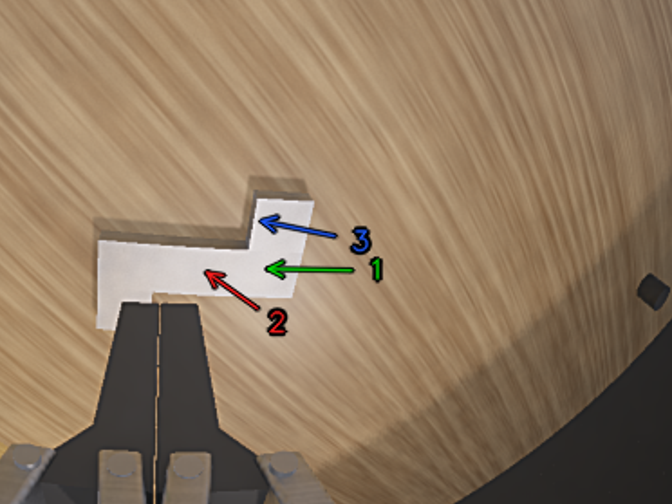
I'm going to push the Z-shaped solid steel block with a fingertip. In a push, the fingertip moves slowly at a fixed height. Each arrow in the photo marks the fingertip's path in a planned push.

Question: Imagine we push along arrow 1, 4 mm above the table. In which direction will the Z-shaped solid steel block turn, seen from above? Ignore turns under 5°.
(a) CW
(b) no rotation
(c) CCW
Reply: b
